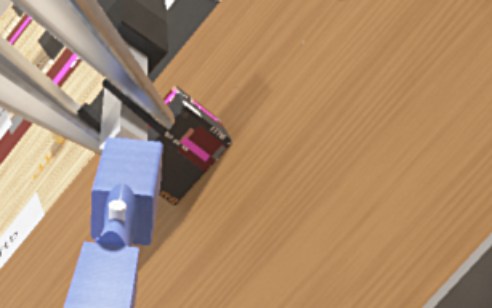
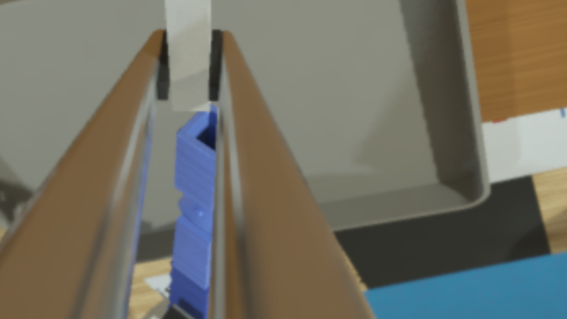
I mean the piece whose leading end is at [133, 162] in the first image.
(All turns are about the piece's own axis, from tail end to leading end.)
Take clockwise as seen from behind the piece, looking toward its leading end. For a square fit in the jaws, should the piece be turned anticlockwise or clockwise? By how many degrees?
0°
